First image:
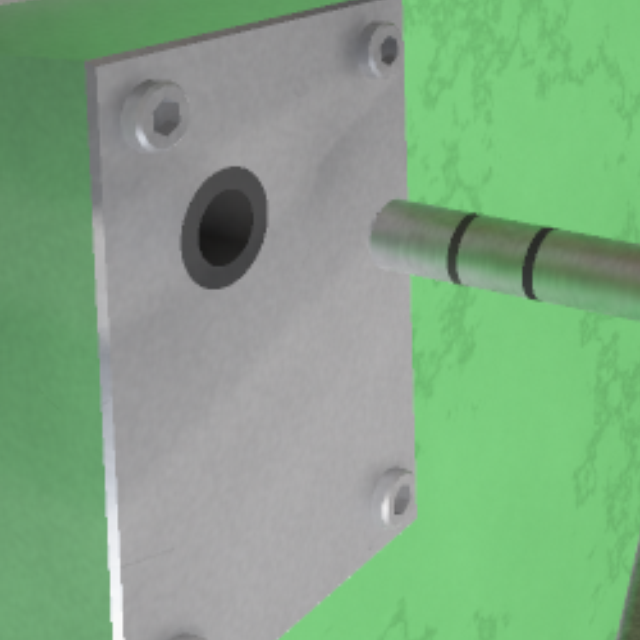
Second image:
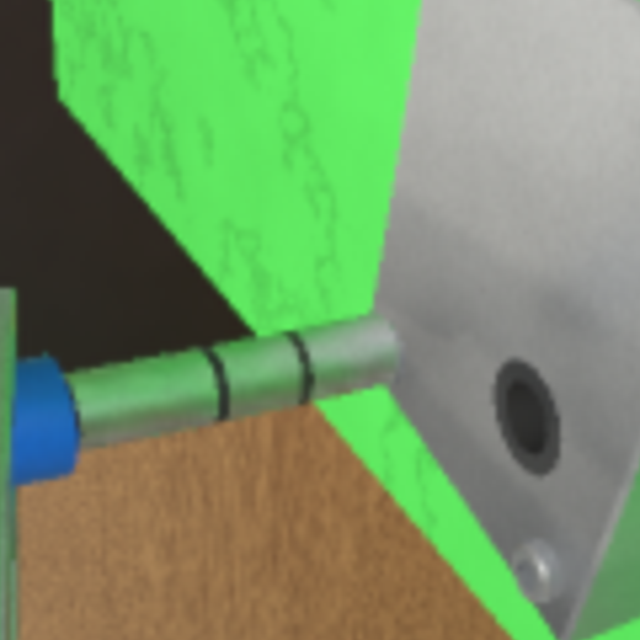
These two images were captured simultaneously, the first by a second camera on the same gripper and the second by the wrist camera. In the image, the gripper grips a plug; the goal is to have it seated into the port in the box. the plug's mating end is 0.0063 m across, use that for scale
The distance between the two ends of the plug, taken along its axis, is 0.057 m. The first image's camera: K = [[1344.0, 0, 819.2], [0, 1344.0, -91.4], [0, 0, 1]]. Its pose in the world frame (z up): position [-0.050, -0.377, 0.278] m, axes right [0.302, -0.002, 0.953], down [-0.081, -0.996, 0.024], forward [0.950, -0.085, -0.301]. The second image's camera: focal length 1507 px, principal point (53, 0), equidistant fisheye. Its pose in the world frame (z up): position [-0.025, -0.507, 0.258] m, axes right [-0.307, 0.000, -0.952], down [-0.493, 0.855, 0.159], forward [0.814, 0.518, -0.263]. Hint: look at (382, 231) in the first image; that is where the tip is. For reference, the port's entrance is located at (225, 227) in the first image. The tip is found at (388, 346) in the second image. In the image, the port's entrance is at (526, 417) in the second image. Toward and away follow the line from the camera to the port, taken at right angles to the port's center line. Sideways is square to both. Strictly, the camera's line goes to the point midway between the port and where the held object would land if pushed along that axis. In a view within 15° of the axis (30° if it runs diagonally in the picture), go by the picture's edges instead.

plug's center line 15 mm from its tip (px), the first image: (525, 260)
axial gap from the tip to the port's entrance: 8.8 mm
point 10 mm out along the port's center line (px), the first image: (322, 238)

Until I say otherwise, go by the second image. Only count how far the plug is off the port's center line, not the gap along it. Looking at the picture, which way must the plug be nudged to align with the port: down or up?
Down

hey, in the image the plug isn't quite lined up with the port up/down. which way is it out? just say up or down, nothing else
up

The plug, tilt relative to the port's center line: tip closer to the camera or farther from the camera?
farther

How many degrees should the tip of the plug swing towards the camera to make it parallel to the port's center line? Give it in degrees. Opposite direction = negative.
3

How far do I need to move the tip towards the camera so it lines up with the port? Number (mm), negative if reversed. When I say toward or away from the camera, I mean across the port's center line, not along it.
4.1

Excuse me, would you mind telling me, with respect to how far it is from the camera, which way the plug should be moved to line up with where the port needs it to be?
Nearer the camera

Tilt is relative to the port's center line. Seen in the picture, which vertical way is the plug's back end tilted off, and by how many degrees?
Up, 2°
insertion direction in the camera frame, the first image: [-0.95, -0.02, 0.30]
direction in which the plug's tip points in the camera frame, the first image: [-0.95, -0.10, 0.30]
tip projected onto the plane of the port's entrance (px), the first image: (302, 222)
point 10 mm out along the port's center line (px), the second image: (425, 450)
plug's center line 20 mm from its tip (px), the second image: (174, 393)
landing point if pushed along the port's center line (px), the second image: (475, 321)

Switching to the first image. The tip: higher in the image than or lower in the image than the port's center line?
higher

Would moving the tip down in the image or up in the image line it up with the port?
down
